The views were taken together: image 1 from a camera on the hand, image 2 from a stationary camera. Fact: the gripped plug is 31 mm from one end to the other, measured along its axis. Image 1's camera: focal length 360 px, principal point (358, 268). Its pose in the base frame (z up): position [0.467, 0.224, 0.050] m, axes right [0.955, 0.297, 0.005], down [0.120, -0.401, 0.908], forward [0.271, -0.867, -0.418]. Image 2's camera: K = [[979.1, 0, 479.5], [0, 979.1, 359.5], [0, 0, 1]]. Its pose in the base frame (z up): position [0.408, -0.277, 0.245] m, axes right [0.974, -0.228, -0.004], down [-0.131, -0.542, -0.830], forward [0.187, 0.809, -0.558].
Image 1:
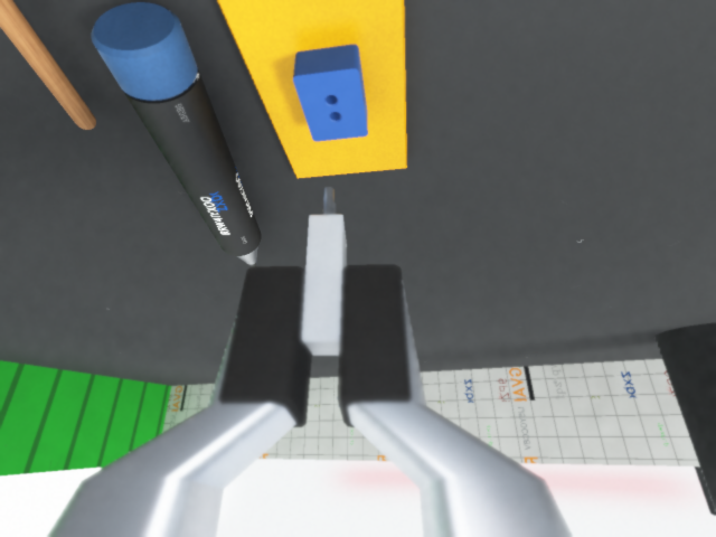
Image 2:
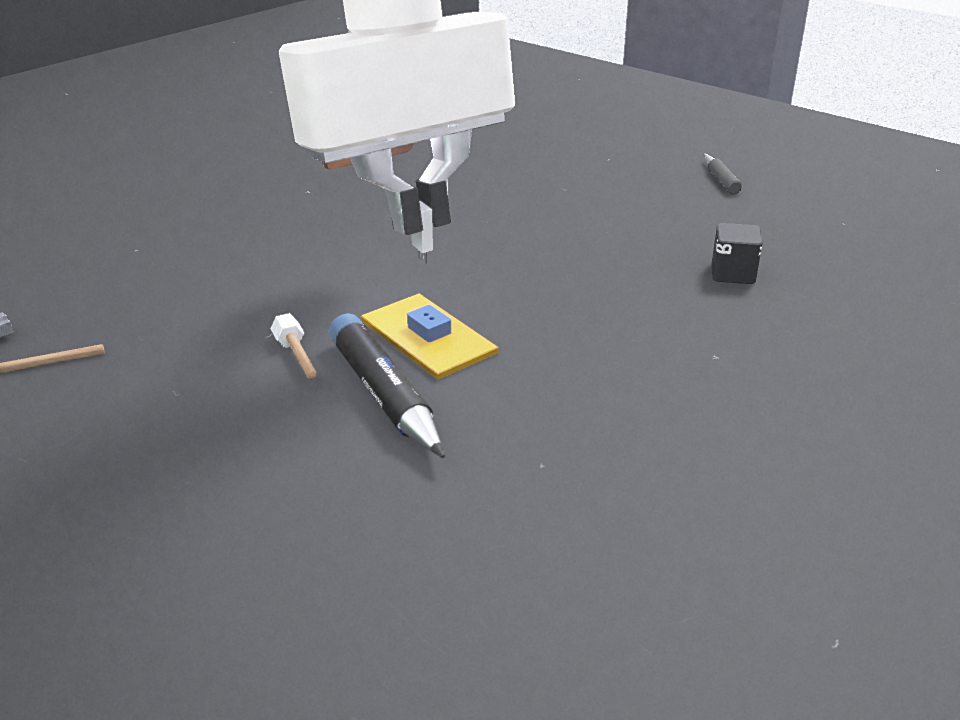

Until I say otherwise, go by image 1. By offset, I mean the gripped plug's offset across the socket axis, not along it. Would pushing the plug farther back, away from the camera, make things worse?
No
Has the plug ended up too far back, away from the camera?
No
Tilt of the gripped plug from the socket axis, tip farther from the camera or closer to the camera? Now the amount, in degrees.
0°
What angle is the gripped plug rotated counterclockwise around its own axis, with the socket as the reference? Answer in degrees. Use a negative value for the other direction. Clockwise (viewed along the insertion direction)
-6
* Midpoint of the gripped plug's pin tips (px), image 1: (330, 197)
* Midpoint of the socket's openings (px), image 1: (333, 109)
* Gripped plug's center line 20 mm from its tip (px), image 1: (327, 289)
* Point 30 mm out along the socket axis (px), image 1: (330, 209)
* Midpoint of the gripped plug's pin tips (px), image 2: (422, 260)
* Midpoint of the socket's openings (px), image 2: (428, 316)
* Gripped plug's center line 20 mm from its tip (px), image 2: (421, 225)
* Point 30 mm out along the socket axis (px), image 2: (426, 266)
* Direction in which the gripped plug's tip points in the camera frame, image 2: [0.00, 0.83, 0.56]
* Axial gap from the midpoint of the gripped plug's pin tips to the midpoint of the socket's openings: 30.6 mm
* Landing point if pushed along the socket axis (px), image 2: (425, 311)
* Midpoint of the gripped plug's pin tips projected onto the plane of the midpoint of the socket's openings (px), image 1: (333, 91)
